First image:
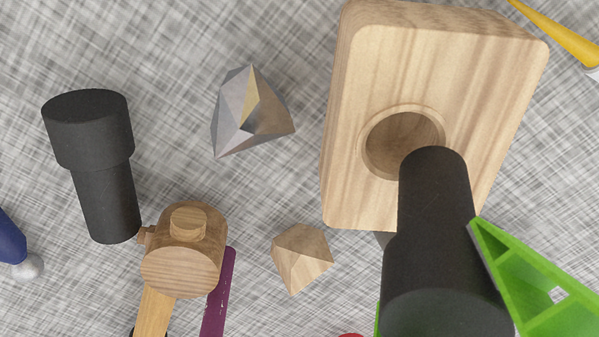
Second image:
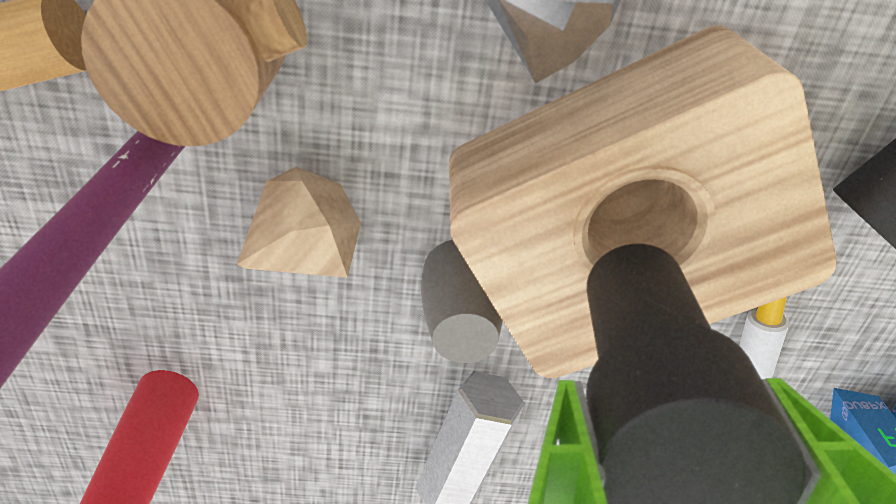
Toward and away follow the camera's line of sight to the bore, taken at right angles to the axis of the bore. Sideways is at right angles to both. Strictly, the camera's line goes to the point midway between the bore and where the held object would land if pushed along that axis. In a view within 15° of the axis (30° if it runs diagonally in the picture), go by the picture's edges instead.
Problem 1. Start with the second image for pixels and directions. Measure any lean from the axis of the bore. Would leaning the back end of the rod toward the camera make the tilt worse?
Yes
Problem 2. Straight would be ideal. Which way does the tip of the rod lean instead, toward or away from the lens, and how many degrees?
Away from the lens, 12.9°
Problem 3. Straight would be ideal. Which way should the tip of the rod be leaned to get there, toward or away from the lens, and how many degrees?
Toward the lens, 12.9°
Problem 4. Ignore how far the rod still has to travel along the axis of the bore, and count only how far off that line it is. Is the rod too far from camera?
Yes
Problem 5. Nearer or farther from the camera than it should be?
farther
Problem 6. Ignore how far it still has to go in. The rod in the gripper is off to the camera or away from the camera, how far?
Away from the camera, 12.0 mm.
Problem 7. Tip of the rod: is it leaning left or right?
Right.
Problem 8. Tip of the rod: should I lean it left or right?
Left.
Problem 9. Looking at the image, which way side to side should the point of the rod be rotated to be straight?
Left
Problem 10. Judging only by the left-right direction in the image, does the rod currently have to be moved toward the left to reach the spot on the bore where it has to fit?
No
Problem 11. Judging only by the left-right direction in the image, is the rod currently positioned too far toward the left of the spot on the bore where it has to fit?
Yes
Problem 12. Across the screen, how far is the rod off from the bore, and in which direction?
7.6 mm to the left
